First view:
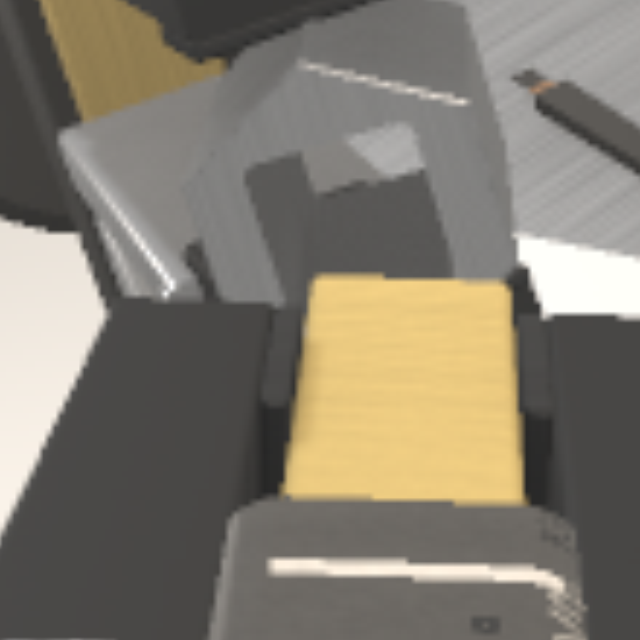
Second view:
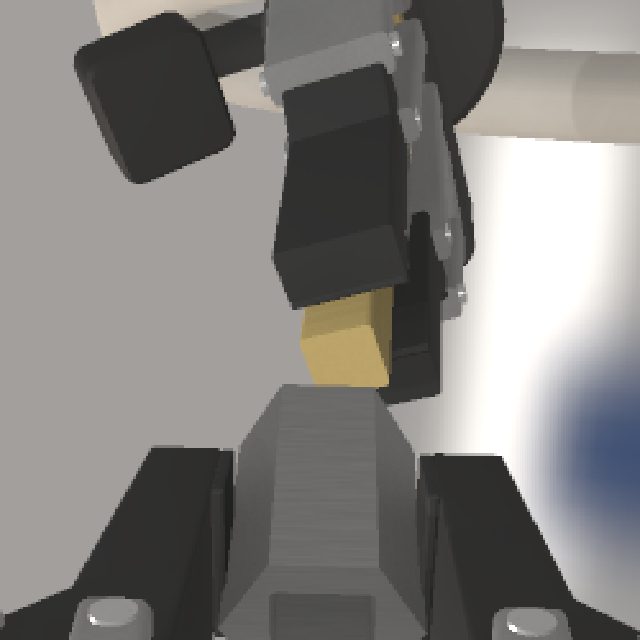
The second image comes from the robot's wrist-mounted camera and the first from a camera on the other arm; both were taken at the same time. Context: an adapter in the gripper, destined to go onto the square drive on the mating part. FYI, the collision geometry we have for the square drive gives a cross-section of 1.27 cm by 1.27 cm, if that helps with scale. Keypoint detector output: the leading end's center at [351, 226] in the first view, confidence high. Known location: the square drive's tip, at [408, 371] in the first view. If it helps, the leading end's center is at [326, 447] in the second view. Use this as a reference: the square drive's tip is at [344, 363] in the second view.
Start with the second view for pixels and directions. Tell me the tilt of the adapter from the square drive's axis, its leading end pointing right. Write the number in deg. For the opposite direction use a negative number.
-2.7
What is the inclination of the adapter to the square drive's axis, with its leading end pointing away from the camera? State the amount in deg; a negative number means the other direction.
+1.3
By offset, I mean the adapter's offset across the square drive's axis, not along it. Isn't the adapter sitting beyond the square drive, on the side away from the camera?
No
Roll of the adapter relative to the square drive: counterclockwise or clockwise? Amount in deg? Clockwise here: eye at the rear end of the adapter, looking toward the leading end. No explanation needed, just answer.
clockwise, 18.8°
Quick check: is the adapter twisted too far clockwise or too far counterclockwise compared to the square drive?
clockwise
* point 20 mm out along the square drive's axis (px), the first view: [412, 265]
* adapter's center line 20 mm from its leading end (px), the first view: [358, 159]
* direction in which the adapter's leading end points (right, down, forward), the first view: [0.01, 0.37, -0.93]
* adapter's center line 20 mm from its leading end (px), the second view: [324, 537]
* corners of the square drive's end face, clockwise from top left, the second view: [297, 340], [370, 323], [390, 384], [320, 400]
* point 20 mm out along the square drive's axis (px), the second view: [338, 435]
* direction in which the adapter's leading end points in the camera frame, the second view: [0.01, -0.68, 0.73]
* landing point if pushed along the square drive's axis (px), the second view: [337, 340]
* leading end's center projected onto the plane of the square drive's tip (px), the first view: [335, 371]
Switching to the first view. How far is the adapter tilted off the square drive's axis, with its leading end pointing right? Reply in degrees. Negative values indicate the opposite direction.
+0.1
